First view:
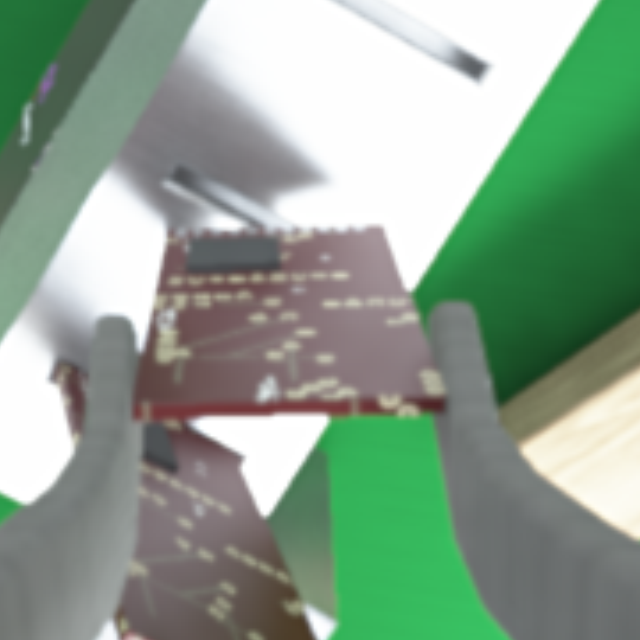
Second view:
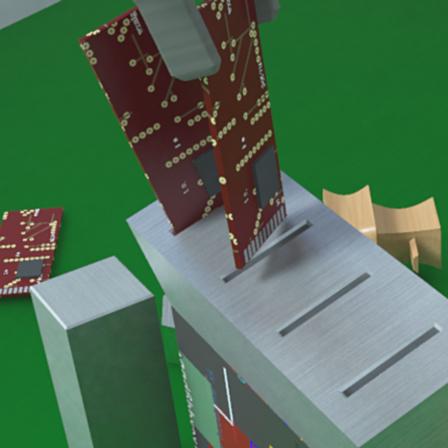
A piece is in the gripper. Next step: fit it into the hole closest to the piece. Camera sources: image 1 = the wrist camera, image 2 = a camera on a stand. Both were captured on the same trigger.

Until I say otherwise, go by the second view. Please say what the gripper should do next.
Tilt the piece's back end 12° left and 4° towards the camera, pivoting on its tip. Turn it 34° clockwise, as seen from its back end. Then push it straight in.

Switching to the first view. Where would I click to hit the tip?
[274, 232]

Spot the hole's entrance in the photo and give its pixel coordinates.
[267, 224]

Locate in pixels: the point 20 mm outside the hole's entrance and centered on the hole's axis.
[307, 283]

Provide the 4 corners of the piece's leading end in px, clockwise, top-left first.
[165, 229], [384, 221], [384, 235], [165, 242]

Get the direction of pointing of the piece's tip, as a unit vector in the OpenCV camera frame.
[0.11, -0.14, 0.98]

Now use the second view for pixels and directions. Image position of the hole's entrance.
[266, 251]

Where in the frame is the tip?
[262, 242]

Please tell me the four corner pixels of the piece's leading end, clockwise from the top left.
[281, 215], [287, 216], [241, 270], [235, 269]

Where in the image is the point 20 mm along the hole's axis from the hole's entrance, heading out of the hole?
[239, 189]

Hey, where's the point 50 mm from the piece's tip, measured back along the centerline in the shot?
[230, 53]

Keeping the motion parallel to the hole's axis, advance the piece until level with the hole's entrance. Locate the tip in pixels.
[266, 251]

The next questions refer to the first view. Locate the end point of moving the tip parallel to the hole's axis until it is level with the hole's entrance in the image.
[268, 223]

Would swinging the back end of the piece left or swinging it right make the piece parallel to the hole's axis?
right

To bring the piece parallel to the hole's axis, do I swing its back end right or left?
right

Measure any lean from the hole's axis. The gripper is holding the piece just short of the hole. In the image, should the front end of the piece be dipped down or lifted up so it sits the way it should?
up

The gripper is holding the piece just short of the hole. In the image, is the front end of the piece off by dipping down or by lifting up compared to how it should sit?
down
